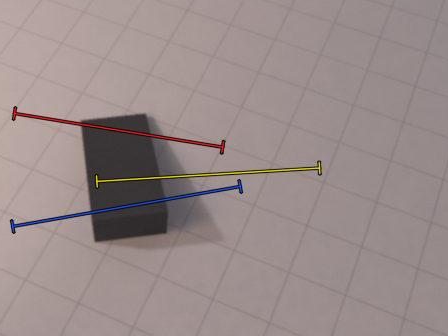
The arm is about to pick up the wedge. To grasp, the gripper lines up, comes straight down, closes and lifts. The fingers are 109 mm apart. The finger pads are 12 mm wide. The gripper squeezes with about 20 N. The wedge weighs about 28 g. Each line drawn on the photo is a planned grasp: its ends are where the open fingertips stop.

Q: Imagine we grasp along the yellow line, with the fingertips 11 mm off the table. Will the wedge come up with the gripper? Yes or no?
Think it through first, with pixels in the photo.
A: Open fingertips: [96, 181] and [319, 168]
Way in: a finger hits the wedge at [95, 185].
Answer: No
